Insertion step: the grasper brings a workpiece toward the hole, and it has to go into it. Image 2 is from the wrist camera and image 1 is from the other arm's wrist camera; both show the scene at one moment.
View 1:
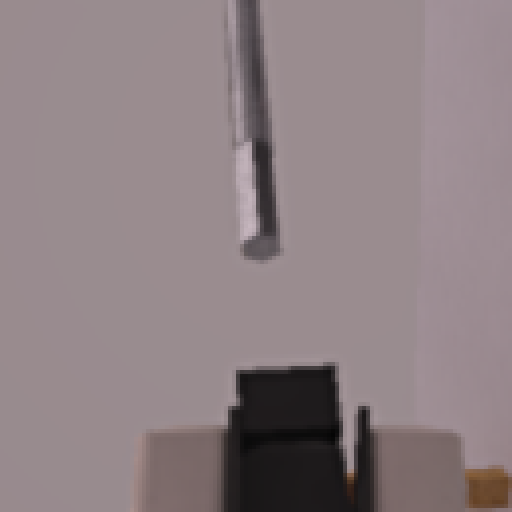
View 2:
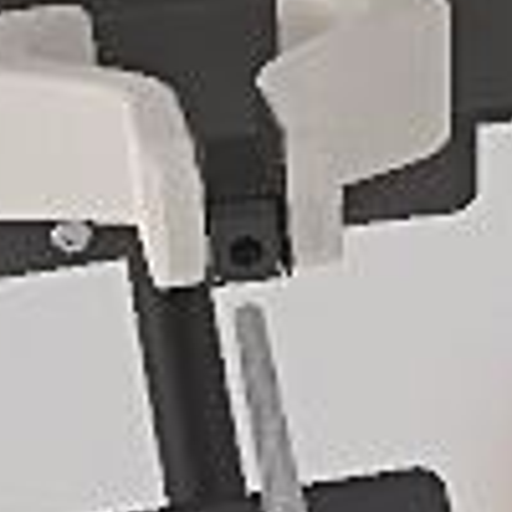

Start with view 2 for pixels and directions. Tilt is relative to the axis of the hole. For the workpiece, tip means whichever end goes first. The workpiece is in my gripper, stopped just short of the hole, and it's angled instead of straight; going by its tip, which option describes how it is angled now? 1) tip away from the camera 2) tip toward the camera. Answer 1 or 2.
1
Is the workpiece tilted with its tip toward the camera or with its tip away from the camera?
It's tilted 2° with its tip away from the camera.
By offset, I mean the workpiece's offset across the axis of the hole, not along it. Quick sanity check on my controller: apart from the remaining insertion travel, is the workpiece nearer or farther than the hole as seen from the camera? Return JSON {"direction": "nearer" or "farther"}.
{"direction": "farther"}
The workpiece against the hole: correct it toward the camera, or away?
toward the camera
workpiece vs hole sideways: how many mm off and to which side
1.2 mm, left
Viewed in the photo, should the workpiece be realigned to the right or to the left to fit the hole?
Right
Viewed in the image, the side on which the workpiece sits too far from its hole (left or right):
Left
